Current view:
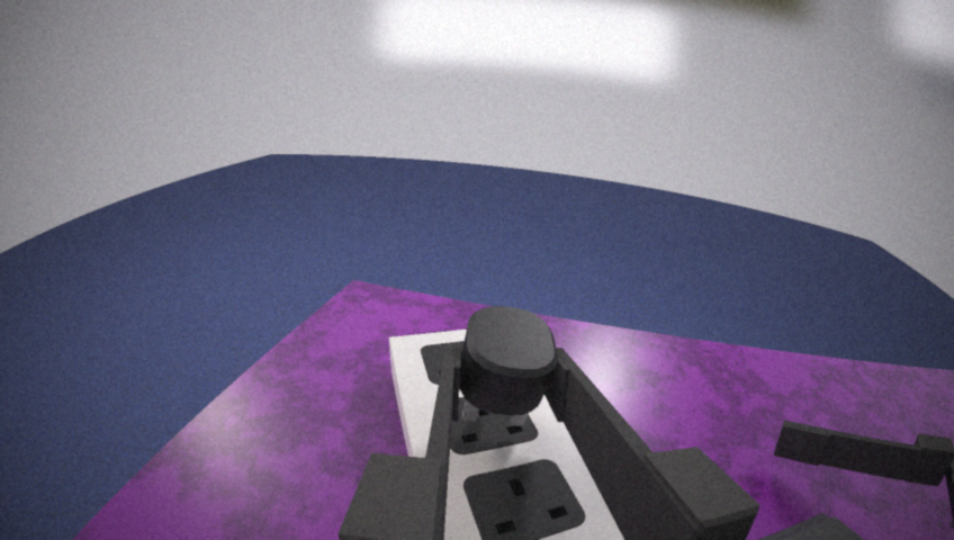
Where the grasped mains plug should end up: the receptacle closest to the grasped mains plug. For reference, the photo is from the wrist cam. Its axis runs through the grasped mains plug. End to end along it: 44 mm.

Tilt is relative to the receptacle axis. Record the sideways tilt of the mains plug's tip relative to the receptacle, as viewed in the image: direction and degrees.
Left, 7°
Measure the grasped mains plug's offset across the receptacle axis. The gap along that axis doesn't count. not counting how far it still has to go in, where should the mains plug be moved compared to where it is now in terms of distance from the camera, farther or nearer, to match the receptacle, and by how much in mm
nearer, 2.3 mm
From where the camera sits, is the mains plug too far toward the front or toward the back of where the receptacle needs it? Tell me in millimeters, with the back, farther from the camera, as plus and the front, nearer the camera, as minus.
+2.3 mm
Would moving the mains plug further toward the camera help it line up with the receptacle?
Yes
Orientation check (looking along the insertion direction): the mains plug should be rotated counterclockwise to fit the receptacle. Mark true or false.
True
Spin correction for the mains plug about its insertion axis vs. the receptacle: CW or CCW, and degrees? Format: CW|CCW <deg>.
CCW 16
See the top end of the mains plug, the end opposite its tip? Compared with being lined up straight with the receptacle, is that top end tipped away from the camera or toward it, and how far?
Toward the camera, 5 degrees.
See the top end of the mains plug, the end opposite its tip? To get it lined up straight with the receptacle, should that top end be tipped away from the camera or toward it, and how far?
Away from the camera, 5 degrees.
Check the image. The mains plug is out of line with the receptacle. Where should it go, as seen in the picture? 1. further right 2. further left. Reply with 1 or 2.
2
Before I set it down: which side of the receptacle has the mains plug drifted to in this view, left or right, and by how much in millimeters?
Right, 1.9 millimeters
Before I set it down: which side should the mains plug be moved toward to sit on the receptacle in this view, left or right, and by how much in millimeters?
Left, 1.9 millimeters
